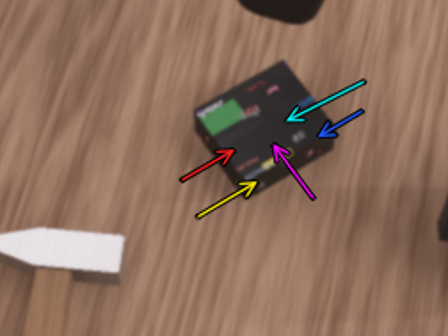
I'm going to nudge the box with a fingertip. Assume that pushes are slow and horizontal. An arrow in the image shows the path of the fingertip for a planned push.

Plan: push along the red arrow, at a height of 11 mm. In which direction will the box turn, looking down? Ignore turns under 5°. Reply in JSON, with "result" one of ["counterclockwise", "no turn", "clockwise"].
{"result": "no turn"}
